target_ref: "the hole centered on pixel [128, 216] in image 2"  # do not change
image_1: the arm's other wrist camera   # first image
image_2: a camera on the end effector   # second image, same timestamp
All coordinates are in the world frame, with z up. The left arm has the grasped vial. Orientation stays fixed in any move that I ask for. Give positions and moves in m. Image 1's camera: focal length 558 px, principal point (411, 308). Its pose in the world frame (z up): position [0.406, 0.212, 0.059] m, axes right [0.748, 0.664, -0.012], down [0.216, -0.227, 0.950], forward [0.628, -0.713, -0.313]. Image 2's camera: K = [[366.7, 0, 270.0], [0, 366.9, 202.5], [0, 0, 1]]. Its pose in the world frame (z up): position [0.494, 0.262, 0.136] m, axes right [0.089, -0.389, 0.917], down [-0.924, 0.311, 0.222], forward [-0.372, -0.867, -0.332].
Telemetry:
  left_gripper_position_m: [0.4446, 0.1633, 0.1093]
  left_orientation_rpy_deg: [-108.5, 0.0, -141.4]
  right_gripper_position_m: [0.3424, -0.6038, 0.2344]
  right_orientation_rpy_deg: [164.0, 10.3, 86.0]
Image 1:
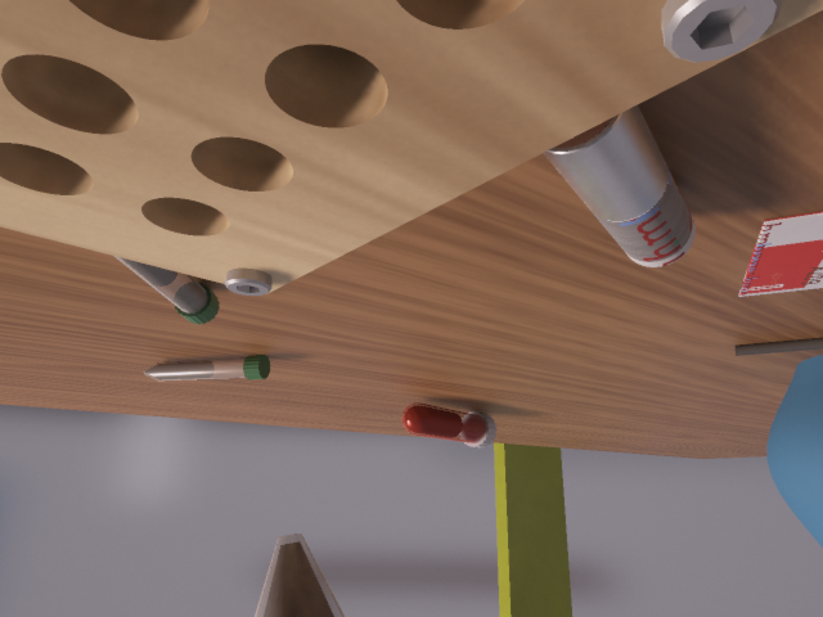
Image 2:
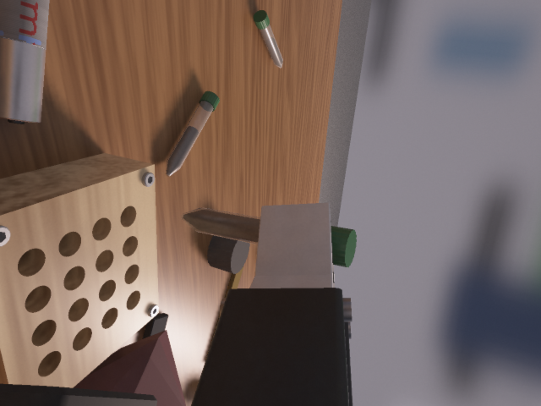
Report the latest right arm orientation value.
[164.0, 10.3, 86.0]
